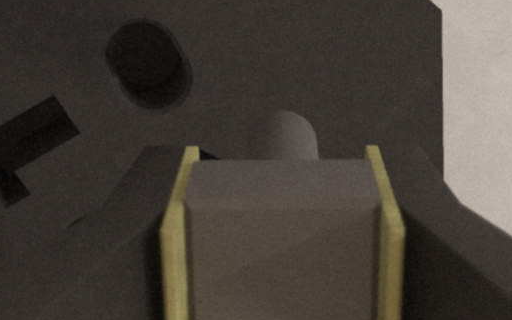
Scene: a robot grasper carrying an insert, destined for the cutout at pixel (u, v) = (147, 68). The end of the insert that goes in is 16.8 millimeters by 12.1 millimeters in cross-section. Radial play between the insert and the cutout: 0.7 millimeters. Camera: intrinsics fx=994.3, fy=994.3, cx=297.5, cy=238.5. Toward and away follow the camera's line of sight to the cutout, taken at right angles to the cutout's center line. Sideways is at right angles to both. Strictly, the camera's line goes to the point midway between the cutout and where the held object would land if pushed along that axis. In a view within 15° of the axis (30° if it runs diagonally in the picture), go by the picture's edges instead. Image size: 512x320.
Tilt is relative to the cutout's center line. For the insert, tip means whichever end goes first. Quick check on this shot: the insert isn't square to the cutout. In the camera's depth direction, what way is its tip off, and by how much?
Away from the camera, 9°

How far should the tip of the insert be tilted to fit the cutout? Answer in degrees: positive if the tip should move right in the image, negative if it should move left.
-9°

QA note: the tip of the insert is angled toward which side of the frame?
Right

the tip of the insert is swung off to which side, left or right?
right

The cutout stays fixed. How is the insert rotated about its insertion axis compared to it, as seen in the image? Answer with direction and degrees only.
clockwise 28 degrees

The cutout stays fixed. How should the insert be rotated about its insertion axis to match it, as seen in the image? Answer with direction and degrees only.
counterclockwise 28 degrees

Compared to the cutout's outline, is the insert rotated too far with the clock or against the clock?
with

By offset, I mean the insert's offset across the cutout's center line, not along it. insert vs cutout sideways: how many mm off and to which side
15.4 mm, right

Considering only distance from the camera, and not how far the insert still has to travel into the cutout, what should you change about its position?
Move it closer to the camera

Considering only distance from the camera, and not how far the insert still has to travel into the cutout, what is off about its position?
It is too far from the camera

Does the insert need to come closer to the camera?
Yes.
